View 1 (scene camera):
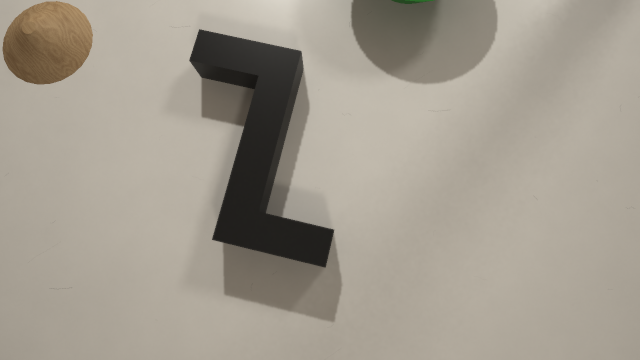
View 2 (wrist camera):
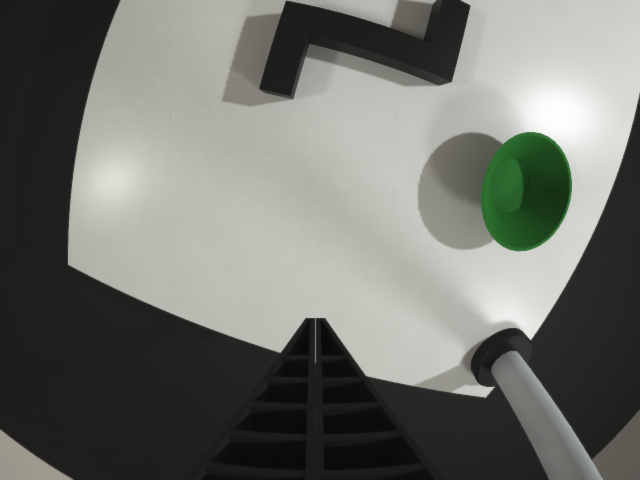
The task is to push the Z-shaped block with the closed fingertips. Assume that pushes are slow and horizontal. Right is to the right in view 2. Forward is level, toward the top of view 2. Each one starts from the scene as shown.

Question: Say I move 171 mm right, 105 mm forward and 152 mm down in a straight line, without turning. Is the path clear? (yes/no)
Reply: yes

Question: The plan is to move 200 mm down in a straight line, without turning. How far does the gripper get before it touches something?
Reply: About 193 mm

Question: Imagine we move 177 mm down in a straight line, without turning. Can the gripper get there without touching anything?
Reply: Yes

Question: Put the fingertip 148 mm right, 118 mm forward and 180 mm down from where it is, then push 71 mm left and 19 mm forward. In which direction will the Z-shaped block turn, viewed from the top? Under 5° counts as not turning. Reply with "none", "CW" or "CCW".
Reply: none

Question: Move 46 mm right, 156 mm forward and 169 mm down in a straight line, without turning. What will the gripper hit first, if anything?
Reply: The Z-shaped block

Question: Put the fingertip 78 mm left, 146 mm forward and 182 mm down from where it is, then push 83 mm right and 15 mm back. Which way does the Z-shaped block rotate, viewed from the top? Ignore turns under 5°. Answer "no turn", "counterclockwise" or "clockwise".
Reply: counterclockwise

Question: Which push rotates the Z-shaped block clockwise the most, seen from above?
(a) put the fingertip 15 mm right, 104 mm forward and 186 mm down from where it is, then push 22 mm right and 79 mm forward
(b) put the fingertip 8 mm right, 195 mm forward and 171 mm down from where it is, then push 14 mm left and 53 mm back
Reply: (a)

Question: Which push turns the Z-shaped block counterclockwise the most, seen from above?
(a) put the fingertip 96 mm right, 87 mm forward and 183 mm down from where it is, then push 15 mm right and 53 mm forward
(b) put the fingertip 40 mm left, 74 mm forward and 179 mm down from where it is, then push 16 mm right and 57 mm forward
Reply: (a)

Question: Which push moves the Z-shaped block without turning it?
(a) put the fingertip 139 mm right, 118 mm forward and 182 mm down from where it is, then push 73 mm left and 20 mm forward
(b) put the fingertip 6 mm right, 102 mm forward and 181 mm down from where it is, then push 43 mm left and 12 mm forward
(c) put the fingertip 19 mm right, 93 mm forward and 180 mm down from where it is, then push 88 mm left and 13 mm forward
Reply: (a)

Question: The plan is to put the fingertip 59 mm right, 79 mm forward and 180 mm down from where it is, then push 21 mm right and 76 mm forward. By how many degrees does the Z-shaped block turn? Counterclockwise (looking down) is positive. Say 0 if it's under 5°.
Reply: 24

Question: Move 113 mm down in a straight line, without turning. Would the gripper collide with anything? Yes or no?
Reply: No
